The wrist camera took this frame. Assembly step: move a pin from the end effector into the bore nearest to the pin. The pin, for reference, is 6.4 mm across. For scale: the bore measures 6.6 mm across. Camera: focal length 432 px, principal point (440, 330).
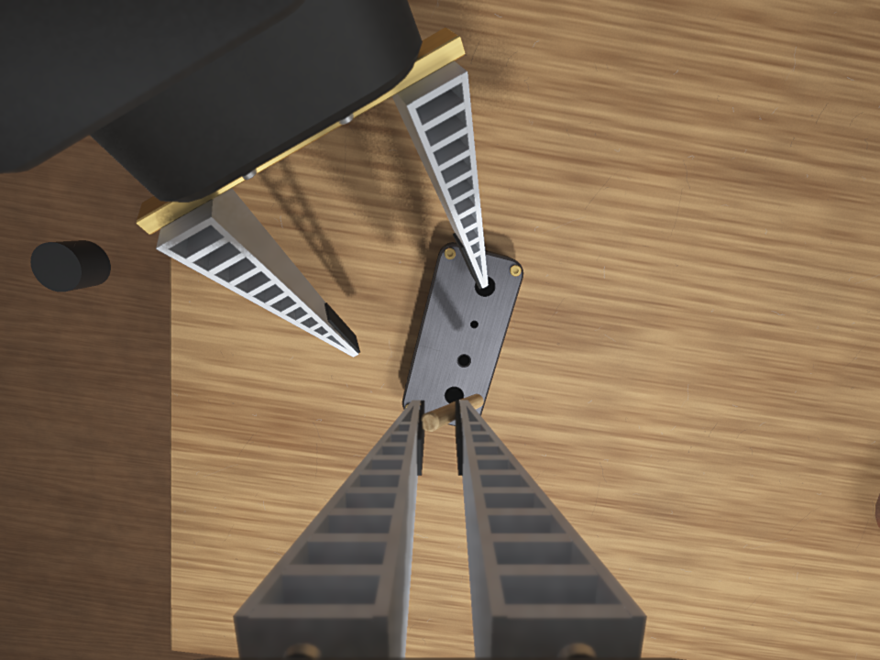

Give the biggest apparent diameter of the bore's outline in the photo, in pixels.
12
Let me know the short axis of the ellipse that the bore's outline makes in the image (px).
11
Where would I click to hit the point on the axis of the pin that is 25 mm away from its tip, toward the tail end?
(461, 407)
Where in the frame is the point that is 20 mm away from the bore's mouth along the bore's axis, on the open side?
(466, 373)
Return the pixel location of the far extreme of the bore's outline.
(465, 366)
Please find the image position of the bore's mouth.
(464, 360)
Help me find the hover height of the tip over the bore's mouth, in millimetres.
43.4
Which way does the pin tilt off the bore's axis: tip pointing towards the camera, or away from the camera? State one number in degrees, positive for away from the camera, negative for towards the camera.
20.4
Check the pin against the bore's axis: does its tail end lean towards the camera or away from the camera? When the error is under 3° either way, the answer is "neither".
Towards
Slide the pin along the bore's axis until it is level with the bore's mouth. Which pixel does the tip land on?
(470, 368)
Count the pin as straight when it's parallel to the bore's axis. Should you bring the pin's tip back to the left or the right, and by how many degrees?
The left, 15.6°
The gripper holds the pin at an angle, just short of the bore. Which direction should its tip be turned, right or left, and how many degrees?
Left, 15.6 degrees
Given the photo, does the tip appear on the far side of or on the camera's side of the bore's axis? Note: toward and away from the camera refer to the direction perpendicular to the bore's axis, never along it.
Far side
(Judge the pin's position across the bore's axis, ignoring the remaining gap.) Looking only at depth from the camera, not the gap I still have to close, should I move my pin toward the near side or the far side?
Toward the near side.
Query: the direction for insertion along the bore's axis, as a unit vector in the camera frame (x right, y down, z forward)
[0.00, -0.25, 0.97]
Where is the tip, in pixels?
(477, 400)
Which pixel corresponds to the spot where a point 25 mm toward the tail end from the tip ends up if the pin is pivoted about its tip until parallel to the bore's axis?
(482, 425)
